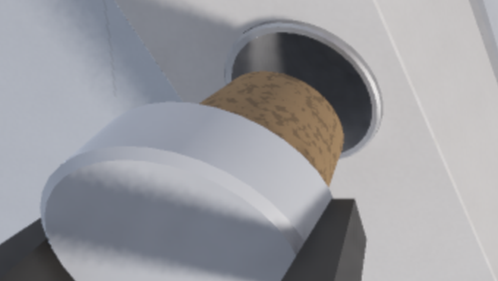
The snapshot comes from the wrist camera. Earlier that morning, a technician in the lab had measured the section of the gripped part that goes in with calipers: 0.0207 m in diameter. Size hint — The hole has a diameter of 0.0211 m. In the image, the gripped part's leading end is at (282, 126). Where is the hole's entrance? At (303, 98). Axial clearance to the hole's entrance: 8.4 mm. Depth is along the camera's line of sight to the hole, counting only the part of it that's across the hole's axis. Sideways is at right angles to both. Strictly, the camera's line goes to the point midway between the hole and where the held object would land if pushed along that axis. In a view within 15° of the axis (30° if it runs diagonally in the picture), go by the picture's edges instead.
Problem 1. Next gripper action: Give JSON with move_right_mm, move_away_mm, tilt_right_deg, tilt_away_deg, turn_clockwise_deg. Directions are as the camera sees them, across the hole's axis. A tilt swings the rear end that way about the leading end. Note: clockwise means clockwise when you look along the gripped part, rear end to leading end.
{"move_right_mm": -0.1, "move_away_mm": -0.1, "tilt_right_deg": 0, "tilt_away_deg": 0, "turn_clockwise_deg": 0}
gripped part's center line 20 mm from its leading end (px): (221, 207)
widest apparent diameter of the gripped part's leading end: 132 px
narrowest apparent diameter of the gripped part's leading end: 93 px
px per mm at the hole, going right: 7.2
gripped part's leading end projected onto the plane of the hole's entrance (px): (303, 99)
